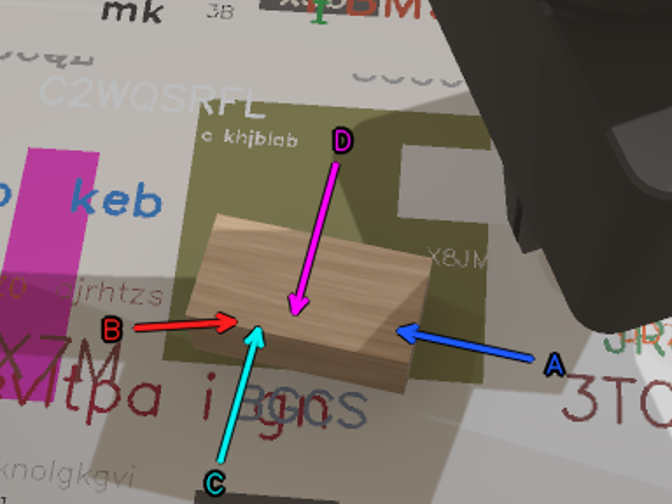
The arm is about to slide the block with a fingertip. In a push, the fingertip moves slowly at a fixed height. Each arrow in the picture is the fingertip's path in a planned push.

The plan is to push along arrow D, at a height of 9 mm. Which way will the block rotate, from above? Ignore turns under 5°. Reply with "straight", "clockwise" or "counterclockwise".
counterclockwise
